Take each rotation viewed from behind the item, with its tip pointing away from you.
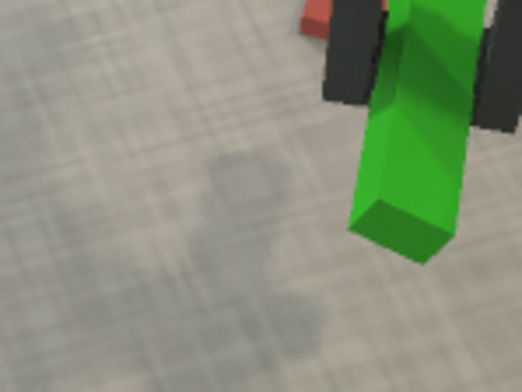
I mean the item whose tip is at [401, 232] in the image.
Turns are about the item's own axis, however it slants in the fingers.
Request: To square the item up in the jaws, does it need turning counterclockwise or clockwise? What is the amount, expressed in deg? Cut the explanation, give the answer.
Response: 23° clockwise
